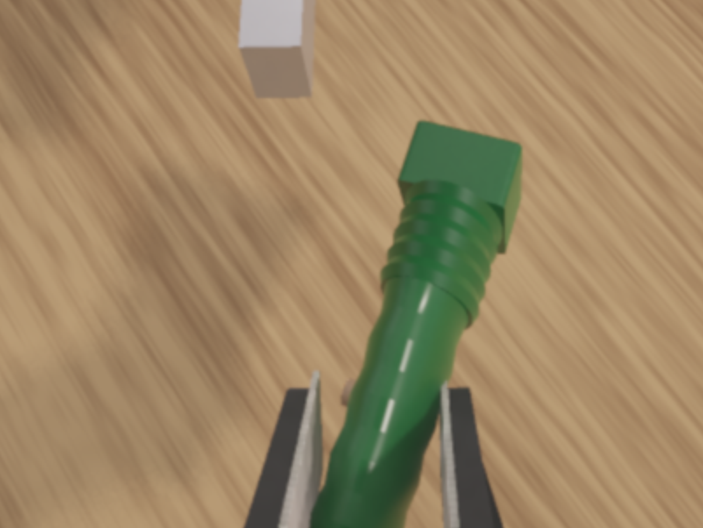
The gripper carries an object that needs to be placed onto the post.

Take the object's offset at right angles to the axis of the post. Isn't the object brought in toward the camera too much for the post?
No

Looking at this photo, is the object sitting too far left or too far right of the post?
It's sitting too far right.

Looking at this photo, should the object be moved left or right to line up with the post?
It should be moved left.

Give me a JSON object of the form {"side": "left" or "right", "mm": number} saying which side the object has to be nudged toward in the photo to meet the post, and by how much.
{"side": "left", "mm": 28.3}

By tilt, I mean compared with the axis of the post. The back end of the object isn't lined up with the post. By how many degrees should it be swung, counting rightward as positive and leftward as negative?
+18°

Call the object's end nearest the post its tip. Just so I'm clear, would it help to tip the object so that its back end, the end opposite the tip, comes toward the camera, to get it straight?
Yes

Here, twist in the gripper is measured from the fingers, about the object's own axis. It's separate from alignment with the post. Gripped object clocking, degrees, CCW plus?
+6°

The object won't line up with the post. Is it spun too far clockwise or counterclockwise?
It's spun 5° too far counterclockwise.
